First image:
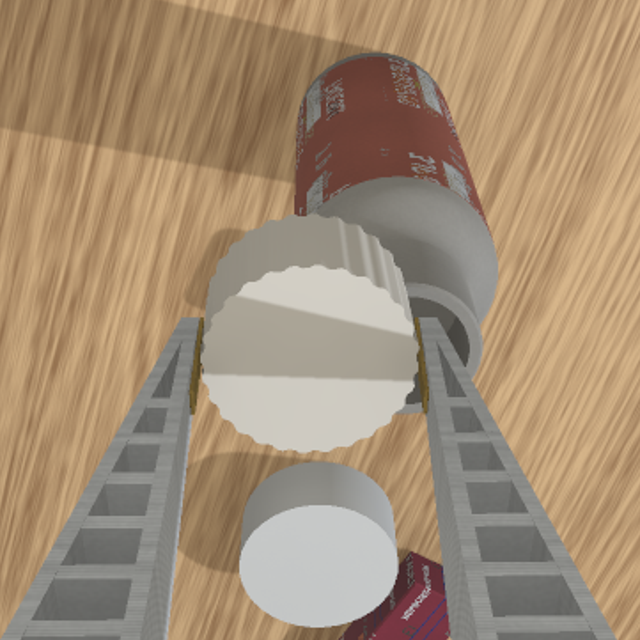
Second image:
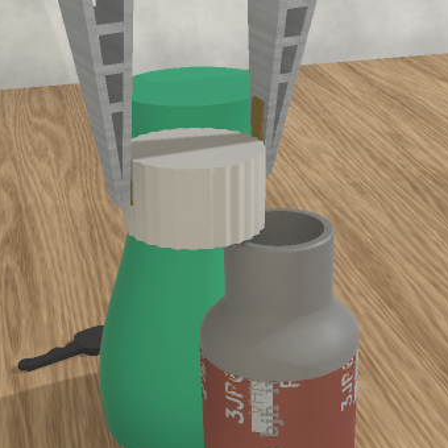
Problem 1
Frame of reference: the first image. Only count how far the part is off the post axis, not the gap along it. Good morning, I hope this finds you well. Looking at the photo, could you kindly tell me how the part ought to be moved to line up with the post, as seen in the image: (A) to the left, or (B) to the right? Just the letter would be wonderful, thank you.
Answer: B
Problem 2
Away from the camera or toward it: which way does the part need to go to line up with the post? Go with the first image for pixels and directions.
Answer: away
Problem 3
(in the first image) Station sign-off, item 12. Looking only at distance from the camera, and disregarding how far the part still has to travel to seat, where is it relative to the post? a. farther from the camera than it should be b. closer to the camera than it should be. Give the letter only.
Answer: b
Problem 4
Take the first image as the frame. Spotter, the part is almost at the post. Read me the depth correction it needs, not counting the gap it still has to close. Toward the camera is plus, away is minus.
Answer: -11.5 mm
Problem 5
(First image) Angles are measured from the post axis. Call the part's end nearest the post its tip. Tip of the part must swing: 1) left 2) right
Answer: 2
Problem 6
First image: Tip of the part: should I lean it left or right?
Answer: Right.
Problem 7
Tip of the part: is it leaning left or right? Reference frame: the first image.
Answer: Left.
